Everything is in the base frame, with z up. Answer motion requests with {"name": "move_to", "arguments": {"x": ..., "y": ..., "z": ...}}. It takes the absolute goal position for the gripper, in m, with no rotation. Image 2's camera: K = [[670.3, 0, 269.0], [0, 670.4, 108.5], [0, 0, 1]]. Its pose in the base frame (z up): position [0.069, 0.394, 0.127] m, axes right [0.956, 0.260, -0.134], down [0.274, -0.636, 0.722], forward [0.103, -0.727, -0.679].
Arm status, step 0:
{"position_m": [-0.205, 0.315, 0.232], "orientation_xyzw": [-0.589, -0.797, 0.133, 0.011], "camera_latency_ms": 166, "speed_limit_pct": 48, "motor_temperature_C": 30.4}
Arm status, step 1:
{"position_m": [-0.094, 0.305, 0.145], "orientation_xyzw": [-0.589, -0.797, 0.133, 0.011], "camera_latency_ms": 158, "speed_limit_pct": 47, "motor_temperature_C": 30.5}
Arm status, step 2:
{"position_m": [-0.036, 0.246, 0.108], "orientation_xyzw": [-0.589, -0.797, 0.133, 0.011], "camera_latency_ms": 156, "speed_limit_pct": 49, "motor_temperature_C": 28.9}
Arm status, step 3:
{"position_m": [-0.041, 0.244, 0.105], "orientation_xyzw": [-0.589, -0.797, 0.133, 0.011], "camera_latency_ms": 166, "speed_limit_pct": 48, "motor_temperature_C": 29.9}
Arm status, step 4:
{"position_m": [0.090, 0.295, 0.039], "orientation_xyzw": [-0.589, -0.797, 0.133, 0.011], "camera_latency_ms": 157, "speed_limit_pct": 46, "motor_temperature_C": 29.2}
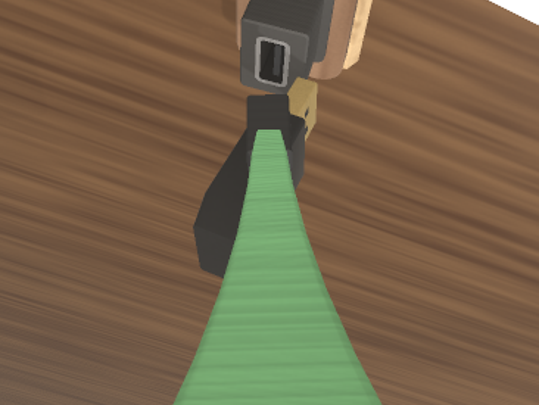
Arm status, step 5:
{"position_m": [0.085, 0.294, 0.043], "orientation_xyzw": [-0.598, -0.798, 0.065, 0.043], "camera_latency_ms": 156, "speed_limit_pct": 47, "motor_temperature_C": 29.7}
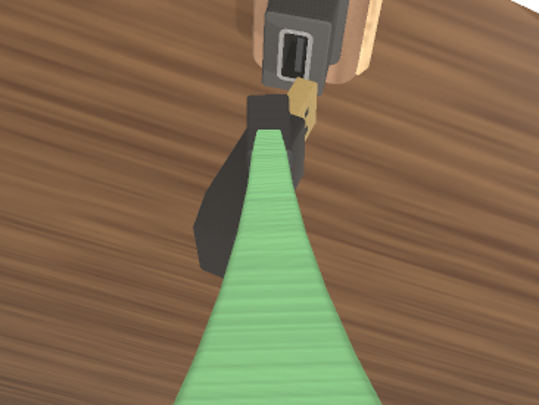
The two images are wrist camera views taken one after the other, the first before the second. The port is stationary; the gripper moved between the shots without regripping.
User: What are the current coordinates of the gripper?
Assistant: [0.085, 0.294, 0.043]

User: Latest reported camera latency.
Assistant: 156 ms

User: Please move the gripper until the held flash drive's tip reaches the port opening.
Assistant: {"name": "move_to", "arguments": {"x": 0.080, "y": 0.297, "z": 0.035}}

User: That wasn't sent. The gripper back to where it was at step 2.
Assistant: {"name": "move_to", "arguments": {"x": -0.036, "y": 0.246, "z": 0.108}}
